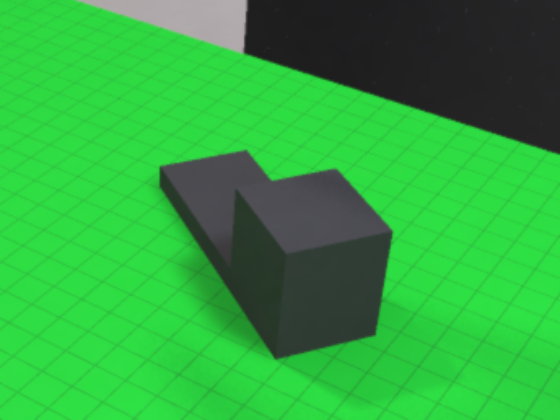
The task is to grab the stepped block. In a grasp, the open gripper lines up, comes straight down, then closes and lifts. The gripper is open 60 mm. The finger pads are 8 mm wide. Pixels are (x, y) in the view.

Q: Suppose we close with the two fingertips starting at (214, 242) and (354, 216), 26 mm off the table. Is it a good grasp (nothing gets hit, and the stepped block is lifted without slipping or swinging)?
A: Yes.
